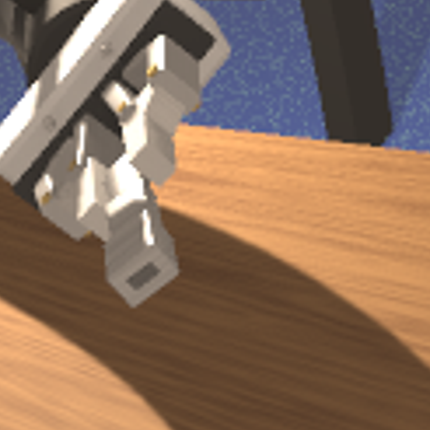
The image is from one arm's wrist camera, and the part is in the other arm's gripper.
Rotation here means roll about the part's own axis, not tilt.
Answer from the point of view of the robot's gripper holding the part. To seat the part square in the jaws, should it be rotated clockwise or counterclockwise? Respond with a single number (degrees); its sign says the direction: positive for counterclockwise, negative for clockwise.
-10
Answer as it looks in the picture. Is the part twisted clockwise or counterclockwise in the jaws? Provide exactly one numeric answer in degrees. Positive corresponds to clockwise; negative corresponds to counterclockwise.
10
